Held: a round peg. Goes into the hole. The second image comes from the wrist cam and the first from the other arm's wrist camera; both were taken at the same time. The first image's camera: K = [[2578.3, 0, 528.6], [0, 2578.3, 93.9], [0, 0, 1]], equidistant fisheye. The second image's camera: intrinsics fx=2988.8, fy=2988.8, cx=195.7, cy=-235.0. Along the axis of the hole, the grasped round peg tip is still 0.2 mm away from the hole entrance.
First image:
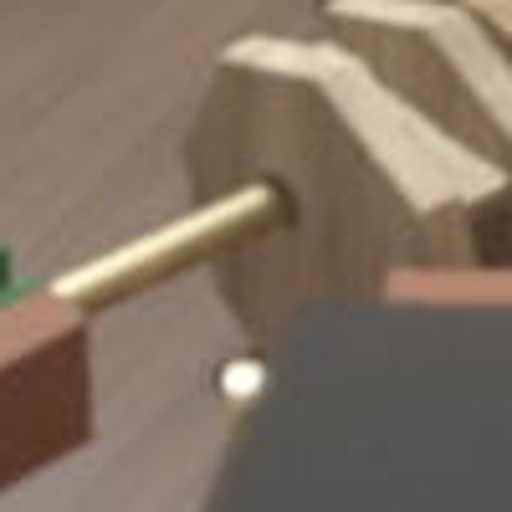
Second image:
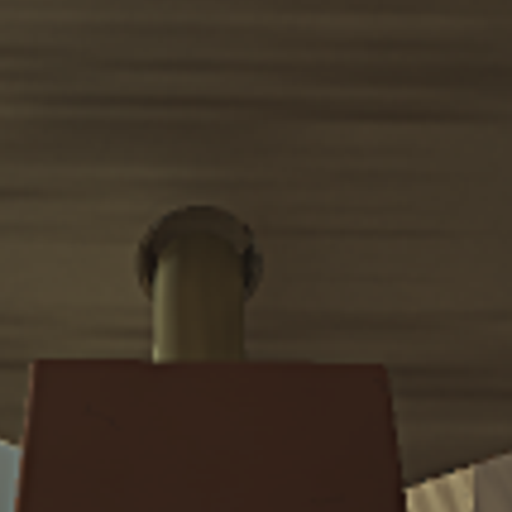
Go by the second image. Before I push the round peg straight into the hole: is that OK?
Yes. It's lined up and straight, so guide it straight in.
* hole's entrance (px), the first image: (279, 203)
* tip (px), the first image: (276, 201)
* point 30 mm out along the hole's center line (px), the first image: (77, 300)
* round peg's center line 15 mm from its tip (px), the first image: (177, 249)
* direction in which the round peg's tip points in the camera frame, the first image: [0.73, -0.35, 0.58]
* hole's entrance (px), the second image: (199, 264)
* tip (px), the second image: (199, 271)
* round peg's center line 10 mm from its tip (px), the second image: (199, 342)
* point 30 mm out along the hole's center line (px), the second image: (200, 499)
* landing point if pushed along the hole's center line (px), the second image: (199, 270)
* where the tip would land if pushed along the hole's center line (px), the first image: (277, 201)
